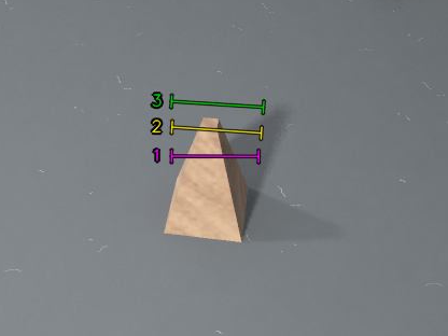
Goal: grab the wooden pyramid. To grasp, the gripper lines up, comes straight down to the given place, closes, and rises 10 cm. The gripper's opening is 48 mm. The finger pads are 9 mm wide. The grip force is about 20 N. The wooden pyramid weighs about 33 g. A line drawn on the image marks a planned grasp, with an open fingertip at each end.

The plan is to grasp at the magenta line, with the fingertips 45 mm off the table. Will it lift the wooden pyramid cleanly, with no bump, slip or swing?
Yes
